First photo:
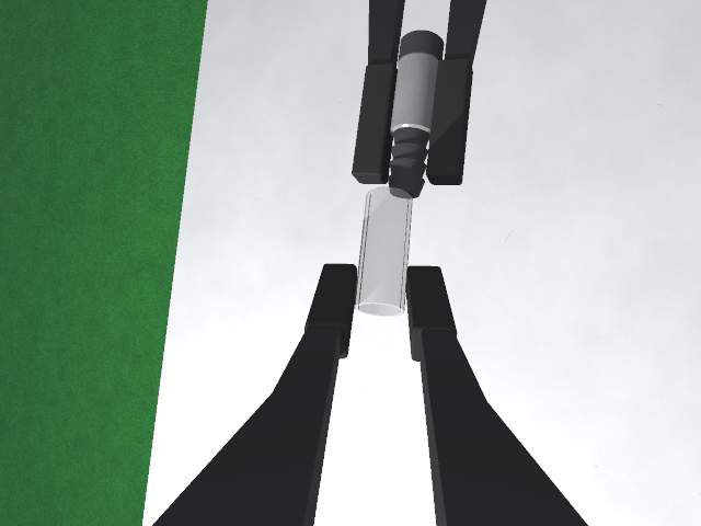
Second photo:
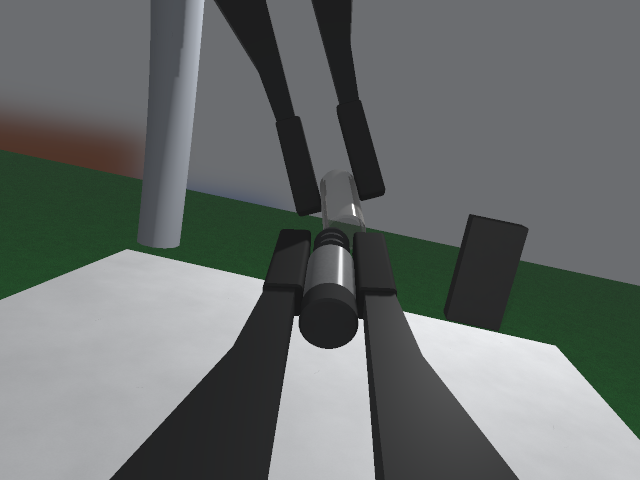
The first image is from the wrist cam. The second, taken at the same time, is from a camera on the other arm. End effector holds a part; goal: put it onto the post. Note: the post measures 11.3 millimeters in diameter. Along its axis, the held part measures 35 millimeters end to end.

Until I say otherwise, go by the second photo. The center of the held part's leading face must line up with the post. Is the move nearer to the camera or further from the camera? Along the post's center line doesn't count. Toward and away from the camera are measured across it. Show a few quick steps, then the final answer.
The second photo: leading end at (344, 233), post at (331, 239)
The first photo: leading end at (389, 197), post at (404, 194)
Let g be the gap along the axis, d the offset away from the second photo's camera, and s the offset to the right in the second photo
s ≈ 4.2 mm
In the second photo it looks 2.2 mm out along the axis: 0.39 g - 0.92 d + 0.03 s = 2.2
In the first photo it looks 1.6 mm out along the axis: 0.95 g + 0.29 d + 0.07 s = 1.6
Solving: g = 1.8 mm, d = -1.5 mm
=> further
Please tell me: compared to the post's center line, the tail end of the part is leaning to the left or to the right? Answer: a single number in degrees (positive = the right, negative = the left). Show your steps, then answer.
Leading end at (344, 233)
30 mm back along its center line: (338, 191)
If it were straight, that would be at (344, 203)
The difference has a component of 5.8 px to the left
At about 2.63 px/mm, that's 5.8 / 2.63 = 2.2 mm
Its tail end leans asin(2.2 / 30) = 4° that way, so its leading end points to the right
=> -4
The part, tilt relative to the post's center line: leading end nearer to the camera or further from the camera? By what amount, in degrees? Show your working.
Leading end at (344, 233)
30 mm back along its center line: (338, 191)
If it were straight, that would be at (344, 203)
The difference has a component of 13.0 px nearer to the camera
At about 2.51 px/mm, that's 13.0 / 2.51 = 5.2 mm
Its tail end leans asin(5.2 / 30) = 10° that way, so its leading end points further from the camera
=> 10° further
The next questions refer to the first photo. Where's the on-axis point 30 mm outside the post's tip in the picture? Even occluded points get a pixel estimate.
(393, 293)
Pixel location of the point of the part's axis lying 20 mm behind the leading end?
(383, 260)
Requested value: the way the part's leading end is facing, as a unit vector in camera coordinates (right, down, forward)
[0.10, -0.93, 0.34]
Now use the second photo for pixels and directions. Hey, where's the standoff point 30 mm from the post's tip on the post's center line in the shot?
(333, 208)
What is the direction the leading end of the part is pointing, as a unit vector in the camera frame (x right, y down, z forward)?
[0.04, 0.54, -0.84]
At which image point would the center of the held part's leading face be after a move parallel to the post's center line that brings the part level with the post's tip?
(344, 235)
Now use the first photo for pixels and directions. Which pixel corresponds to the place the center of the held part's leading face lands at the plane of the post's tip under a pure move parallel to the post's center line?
(389, 192)
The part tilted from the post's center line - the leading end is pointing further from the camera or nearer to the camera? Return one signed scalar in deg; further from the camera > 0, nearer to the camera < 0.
11
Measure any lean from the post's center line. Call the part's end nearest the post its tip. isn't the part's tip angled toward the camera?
no
